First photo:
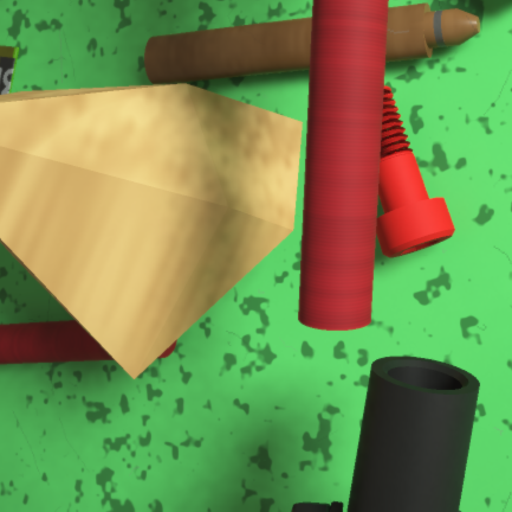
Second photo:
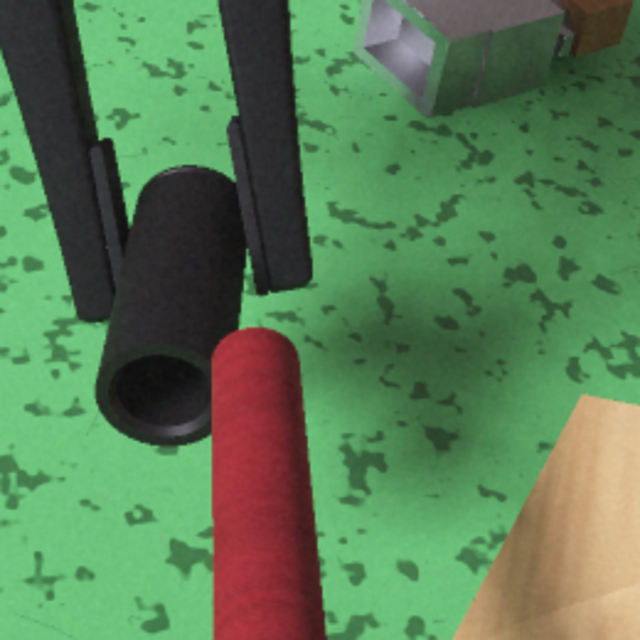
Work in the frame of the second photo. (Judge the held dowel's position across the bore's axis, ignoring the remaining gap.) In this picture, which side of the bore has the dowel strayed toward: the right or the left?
It has strayed toward the right.
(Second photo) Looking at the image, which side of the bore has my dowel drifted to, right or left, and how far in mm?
Right, 10.1 mm
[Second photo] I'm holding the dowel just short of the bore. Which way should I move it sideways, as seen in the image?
Left.
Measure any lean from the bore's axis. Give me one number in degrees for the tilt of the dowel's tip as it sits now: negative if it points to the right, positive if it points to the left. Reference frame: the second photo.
+4.7°
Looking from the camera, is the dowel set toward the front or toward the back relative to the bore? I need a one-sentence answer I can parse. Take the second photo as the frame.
It is set toward the front.
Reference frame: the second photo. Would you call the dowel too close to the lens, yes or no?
Yes
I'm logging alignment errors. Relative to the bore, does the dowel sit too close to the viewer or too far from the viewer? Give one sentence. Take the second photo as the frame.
It sits too close to the viewer.
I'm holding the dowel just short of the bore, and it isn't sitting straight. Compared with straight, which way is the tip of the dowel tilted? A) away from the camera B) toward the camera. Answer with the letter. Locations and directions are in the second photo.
A
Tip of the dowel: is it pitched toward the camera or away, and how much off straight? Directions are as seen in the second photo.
Away, 5.7°
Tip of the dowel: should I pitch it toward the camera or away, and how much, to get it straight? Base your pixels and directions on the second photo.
Toward, 5.7°
